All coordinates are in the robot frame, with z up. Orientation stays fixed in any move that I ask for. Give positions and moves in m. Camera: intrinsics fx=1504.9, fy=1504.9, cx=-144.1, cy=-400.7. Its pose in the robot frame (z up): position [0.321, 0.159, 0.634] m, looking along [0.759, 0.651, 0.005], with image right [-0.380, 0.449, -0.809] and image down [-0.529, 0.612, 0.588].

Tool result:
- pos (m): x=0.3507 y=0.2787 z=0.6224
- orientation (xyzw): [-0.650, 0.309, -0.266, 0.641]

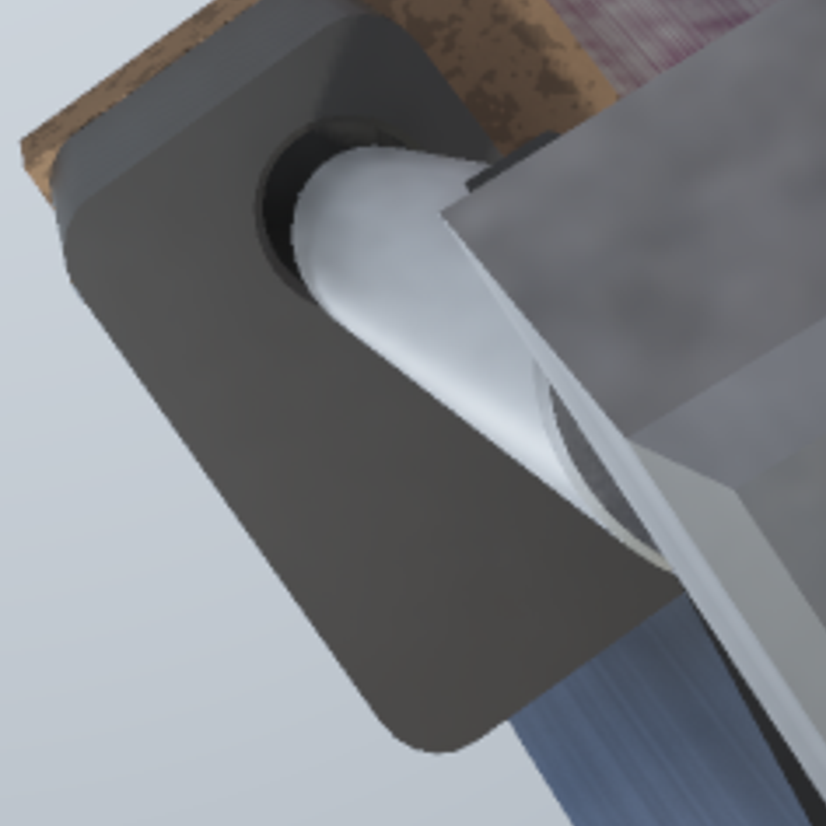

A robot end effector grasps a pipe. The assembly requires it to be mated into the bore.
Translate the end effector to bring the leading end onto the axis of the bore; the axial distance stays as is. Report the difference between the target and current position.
x=0.0000 y=0.0000 z=0.0010
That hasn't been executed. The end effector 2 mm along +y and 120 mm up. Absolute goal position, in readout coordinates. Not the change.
x=0.3507 y=0.2807 z=0.7424
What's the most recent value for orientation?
[-0.650, 0.309, -0.266, 0.641]
